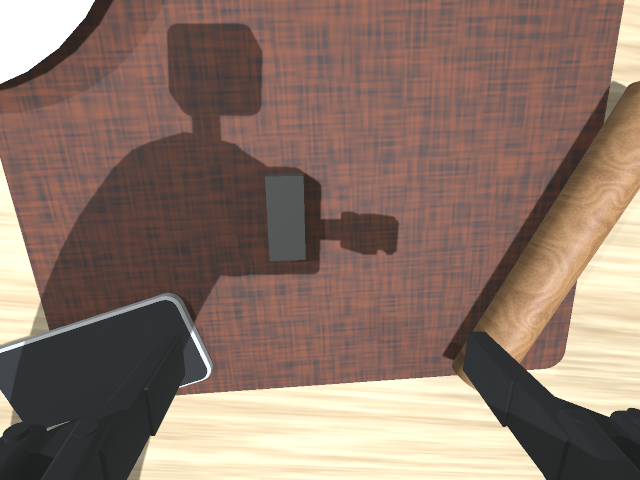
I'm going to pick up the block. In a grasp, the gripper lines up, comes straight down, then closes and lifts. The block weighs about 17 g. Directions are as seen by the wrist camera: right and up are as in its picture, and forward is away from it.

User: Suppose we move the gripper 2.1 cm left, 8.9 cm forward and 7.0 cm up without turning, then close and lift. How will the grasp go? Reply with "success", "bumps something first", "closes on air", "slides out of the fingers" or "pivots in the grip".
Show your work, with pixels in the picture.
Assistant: Open fingertips: (205, 192) and (372, 194)
Their height above the table: 0.5 cm
Way in: clear.
The fingers overlap it by 1.1 cm from their tips.
Width at the pads: 2.1 cm
Once gripped, the pads press on it head-on.
Weight: about 17 g
Center of mass: (286, 216), 1.4 cm horizontally from the middle of where it's gripped
The pads can hold that.
Answer: success

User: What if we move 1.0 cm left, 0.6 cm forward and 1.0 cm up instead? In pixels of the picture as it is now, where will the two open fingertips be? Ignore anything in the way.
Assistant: (164, 322) and (433, 320)

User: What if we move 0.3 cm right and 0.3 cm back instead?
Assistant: (188, 357) and (475, 353)

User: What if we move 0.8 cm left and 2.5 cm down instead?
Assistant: (160, 424) and (443, 418)

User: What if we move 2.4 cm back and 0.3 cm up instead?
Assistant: (151, 370) and (497, 365)

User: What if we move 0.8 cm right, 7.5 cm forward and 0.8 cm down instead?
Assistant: (249, 326) and (426, 325)

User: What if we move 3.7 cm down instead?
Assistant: (183, 459) and (465, 450)

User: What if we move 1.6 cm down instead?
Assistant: (183, 400) and (465, 394)
